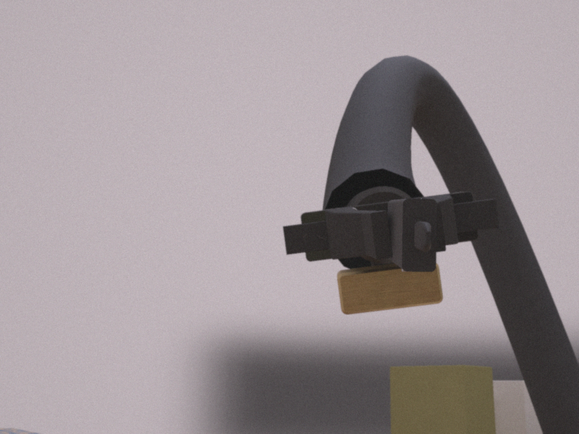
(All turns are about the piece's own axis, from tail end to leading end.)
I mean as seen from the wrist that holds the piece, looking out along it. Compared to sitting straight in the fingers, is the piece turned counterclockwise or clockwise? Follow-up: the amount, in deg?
Counterclockwise, 8°
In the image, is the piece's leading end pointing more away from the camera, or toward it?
Toward
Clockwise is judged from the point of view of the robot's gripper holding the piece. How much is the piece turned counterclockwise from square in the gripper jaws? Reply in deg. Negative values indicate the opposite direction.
8
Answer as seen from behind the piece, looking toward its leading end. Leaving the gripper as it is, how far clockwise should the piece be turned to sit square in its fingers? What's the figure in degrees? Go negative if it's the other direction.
8
